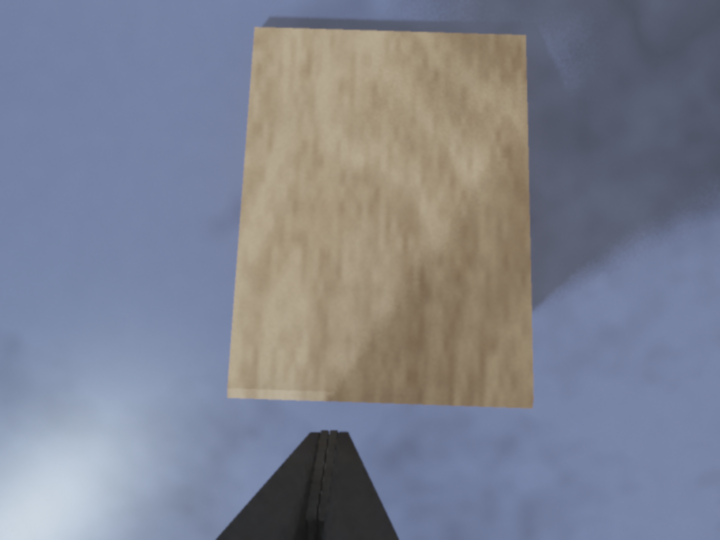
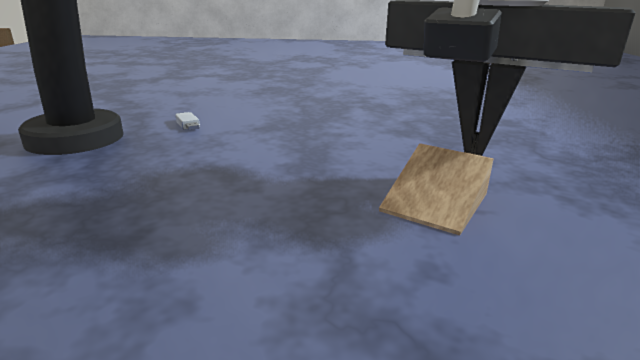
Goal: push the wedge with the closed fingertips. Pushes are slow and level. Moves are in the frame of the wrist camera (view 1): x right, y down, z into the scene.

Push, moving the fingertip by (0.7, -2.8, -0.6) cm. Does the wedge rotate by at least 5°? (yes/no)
no

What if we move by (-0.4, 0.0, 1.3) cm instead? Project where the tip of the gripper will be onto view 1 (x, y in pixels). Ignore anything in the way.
(317, 423)

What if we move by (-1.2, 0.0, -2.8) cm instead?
(247, 506)
